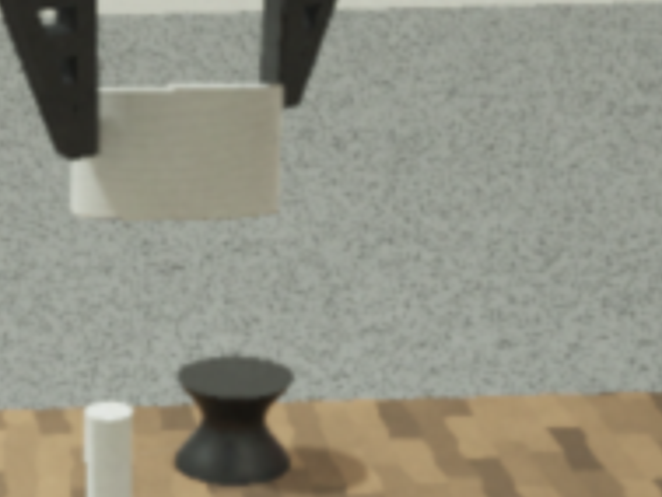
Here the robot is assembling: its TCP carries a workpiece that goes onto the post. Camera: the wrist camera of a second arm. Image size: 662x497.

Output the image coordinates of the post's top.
(108, 410)

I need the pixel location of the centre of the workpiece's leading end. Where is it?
(175, 212)

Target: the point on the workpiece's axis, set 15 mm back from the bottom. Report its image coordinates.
(176, 114)

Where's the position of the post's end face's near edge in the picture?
(108, 419)

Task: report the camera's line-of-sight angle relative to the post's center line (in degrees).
68.9°

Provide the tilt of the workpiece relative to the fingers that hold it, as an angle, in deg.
17.1°

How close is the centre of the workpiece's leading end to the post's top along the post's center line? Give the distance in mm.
34.8 mm

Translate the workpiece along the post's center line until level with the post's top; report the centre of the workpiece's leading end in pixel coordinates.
(172, 414)

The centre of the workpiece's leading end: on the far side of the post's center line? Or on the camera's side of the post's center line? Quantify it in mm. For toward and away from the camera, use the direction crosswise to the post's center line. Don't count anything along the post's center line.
Camera's side, 1.6 mm

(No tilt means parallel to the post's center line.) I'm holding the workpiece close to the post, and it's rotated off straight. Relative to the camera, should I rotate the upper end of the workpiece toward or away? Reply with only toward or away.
toward

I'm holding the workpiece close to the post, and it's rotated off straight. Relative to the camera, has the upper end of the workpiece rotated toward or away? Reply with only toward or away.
away
